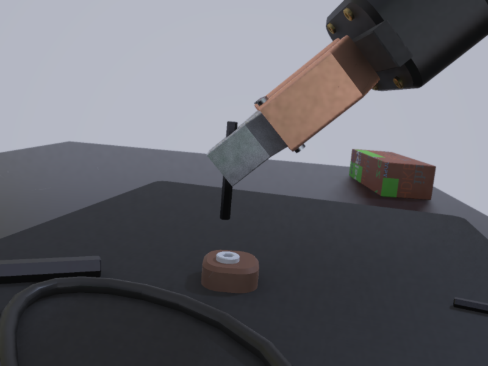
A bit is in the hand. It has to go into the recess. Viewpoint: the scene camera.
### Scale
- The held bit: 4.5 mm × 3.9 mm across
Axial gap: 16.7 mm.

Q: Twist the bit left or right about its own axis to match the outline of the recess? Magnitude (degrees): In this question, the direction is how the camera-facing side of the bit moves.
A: Can't tell exactly from this view: somewhere between 22 degrees left and 24 degrees right. A closer look or another angle would help.
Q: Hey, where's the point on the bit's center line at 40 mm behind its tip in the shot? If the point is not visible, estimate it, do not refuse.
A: (232, 128)
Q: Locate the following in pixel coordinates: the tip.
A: (224, 219)
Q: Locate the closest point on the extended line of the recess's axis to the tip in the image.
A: (230, 218)
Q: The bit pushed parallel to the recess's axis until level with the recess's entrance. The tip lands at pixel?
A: (222, 255)
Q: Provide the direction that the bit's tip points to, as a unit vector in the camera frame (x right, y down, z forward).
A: [-0.08, 0.98, 0.20]
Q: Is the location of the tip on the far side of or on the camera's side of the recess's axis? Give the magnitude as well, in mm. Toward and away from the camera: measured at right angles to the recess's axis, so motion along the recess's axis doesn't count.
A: camera's side, 1 mm
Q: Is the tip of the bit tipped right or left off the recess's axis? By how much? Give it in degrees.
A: 0 degrees
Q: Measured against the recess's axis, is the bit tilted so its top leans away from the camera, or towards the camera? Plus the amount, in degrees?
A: towards, 2 degrees
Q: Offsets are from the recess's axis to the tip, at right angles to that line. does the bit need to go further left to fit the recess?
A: no
